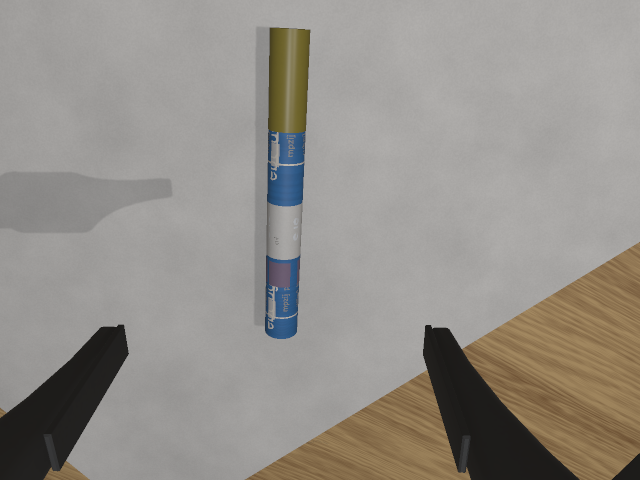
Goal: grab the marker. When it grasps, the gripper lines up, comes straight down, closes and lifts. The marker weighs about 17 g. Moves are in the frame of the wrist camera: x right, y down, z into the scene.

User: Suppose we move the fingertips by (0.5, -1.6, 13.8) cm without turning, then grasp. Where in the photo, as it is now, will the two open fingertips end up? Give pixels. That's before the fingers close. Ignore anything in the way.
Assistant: (245, 250) and (376, 250)

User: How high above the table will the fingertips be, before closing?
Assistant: 0.6 cm

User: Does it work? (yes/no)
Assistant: yes
